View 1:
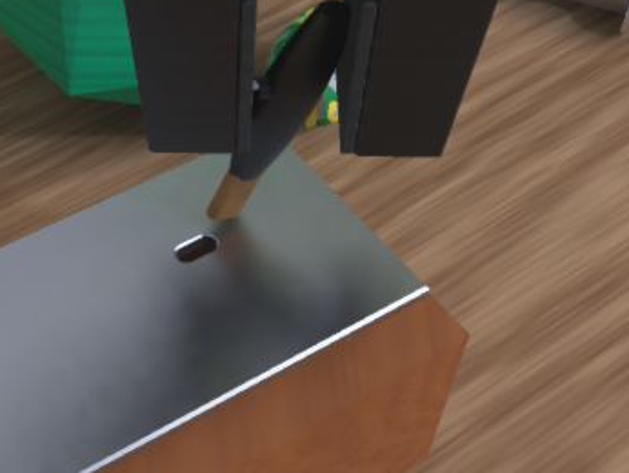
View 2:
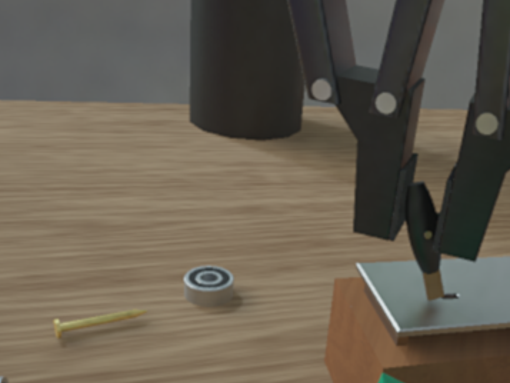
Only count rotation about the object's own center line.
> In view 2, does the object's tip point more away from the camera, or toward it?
away
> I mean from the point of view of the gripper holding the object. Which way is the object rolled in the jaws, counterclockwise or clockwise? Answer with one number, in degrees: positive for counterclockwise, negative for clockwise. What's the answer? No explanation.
32
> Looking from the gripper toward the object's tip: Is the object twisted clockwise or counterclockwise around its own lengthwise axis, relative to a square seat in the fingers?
counterclockwise
